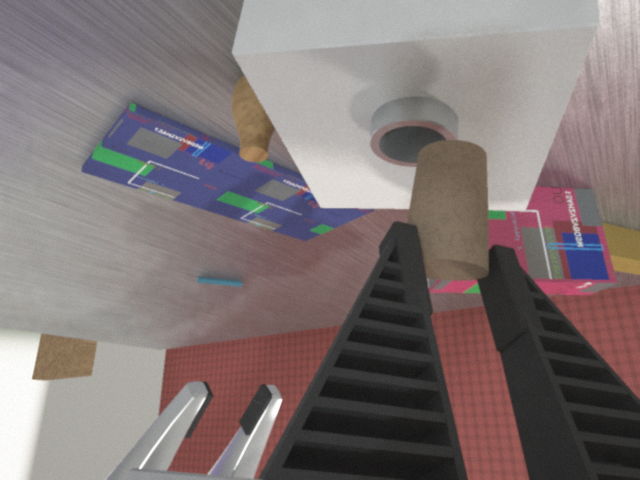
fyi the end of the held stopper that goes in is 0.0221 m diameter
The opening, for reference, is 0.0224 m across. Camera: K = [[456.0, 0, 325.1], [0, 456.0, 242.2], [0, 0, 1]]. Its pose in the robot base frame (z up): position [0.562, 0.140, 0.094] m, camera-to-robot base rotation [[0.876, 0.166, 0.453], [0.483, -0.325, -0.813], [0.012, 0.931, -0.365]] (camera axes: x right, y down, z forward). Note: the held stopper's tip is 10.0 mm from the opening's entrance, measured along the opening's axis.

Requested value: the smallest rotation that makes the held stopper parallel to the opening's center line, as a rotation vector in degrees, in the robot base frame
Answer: [-3, -1, 0]

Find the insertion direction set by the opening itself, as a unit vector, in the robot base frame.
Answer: [0.10, 0.09, -0.99]

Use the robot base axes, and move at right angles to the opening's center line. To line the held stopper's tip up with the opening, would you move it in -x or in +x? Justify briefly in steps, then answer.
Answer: Move right ≈ -12.2 mm, along [0.76, 0.63, 0.14]
Move away from the camera ≈ 9.8 mm, along [0.64, -0.77, -0.01]
x: -12.2 × 0.76 + 9.8 × 0.64 = -3.0 mm
Final answer: -x

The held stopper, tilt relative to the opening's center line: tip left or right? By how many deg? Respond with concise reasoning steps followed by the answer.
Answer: Tip at (451, 156)
30 mm back along its center line: (445, 252)
If it were straight, that would be at (448, 251)
The difference has a component of 3.3 px left
At about 3.71 px/mm, that's 3.3 / 3.71 = 0.9 mm
Its rear end leans asin(0.9 / 30) = 2° that way, so its tip points right
Final answer: Right, 2 degrees

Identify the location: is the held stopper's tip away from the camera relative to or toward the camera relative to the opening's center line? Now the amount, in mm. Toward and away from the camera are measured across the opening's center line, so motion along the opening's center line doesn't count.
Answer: Toward, 9.8 mm

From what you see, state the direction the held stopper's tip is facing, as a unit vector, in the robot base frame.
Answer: [0.09, 0.15, -0.98]

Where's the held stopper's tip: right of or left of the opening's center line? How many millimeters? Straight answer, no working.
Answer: Right, 12.2 mm

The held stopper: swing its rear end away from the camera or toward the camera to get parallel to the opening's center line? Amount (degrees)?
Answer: Toward, 3 degrees
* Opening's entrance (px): (412, 145)
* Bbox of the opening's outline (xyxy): [378, 125, 447, 162]
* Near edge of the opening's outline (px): (412, 125)
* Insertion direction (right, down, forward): [0.12, -0.94, 0.33]
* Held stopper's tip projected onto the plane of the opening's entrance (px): (452, 128)
